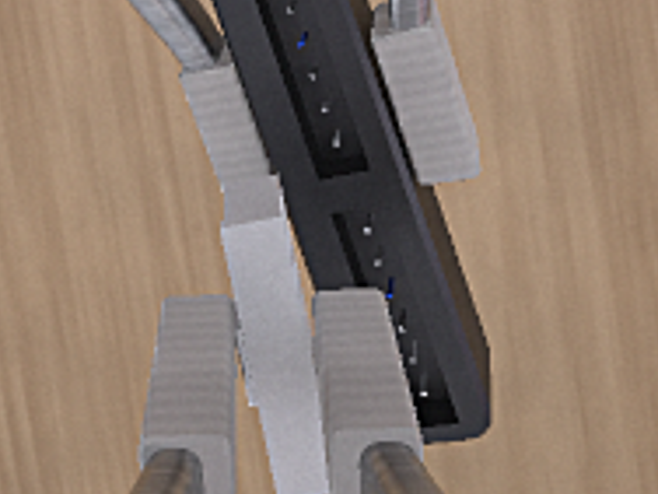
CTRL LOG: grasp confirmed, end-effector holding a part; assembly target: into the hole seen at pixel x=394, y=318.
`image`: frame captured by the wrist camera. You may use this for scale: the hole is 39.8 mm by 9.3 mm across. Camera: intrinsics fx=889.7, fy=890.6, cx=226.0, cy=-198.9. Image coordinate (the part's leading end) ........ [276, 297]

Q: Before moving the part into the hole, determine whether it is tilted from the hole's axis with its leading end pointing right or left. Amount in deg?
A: 12 deg left

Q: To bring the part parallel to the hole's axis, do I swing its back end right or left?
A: Left

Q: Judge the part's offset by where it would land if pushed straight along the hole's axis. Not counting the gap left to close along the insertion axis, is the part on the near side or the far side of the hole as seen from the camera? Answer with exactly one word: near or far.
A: near

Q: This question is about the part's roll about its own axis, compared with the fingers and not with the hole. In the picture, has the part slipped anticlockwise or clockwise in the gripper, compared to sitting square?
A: anticlockwise

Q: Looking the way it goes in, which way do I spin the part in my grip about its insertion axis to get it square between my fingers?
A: Clockwise

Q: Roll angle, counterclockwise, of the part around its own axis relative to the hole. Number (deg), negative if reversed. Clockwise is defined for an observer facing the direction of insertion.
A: -7

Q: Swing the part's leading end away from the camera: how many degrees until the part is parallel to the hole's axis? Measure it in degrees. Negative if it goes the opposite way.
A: -8

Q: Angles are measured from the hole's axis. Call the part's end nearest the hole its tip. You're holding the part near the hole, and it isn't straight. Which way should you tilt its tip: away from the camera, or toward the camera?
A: toward
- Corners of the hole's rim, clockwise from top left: [330, 213], [382, 203], [460, 423], [406, 429]
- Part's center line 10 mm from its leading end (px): [279, 337]
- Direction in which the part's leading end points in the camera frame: [0.02, -0.03, 1.00]
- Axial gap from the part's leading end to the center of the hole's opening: 1.30 cm
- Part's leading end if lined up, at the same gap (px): [388, 375]
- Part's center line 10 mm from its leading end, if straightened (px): [263, 342]
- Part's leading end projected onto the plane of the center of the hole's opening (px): [292, 247]
